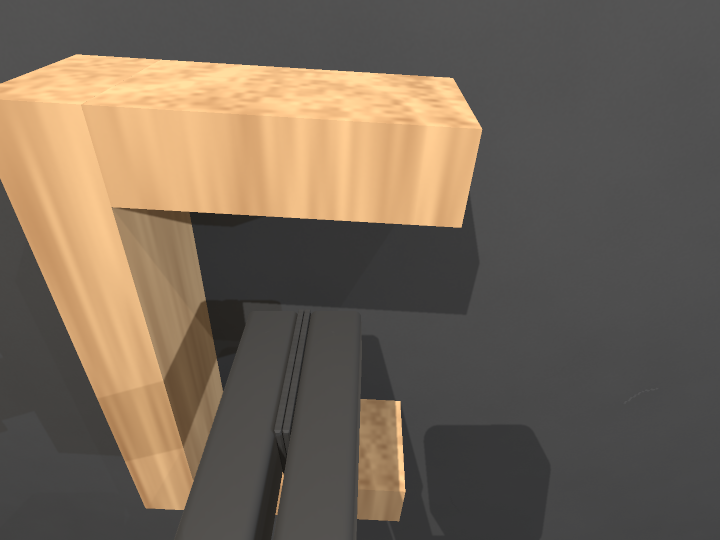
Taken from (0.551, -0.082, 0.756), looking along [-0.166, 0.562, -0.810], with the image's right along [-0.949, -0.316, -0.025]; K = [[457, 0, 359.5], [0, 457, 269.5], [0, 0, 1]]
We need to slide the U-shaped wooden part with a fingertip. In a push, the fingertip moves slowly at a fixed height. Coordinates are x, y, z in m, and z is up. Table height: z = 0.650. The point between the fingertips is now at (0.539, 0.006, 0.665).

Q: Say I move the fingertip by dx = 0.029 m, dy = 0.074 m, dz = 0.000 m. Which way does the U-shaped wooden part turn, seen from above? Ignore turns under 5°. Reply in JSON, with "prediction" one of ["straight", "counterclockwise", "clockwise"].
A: {"prediction": "clockwise"}
